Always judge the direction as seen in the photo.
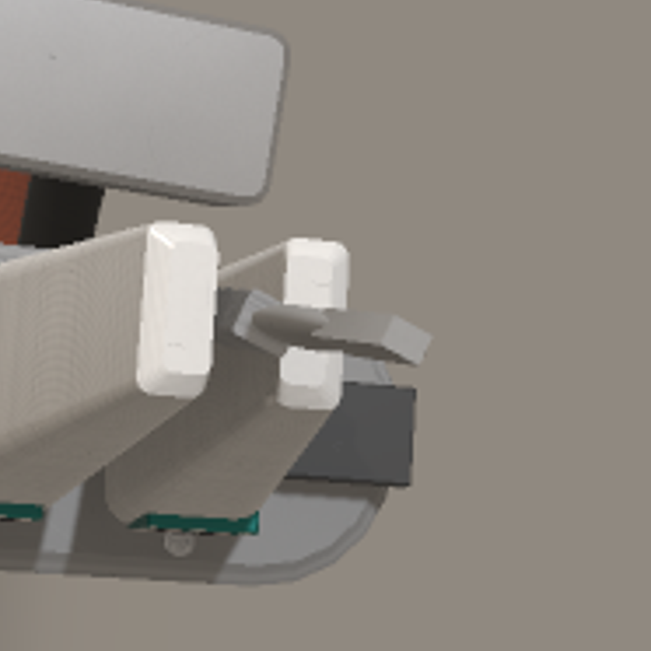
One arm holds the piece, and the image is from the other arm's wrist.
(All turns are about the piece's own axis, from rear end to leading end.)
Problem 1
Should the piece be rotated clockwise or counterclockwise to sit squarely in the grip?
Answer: counterclockwise
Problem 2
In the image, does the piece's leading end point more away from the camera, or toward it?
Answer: toward
